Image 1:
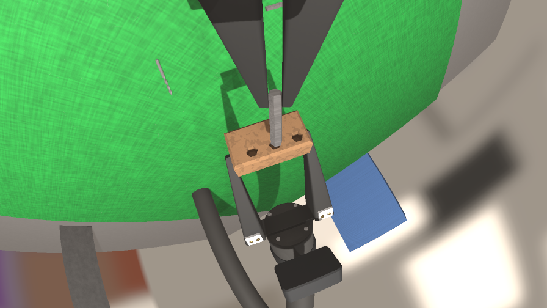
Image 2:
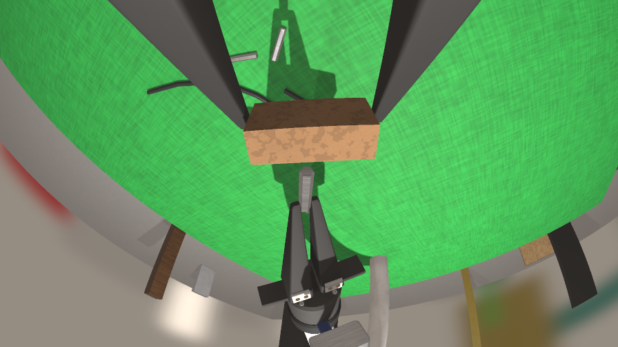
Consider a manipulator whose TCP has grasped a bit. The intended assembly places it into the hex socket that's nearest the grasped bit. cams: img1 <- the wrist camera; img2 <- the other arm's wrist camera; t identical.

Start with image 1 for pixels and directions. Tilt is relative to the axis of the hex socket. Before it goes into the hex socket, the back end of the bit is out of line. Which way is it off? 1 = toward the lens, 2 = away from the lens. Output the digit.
2
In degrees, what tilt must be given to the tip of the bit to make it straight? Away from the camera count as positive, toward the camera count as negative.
+16°
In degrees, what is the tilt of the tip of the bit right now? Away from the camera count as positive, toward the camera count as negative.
-16°
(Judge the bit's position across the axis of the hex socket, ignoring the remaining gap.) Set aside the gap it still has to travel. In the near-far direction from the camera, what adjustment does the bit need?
Move it farther from the camera.
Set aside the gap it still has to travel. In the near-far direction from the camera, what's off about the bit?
It's too near the camera.
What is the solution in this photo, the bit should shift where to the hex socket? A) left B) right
A
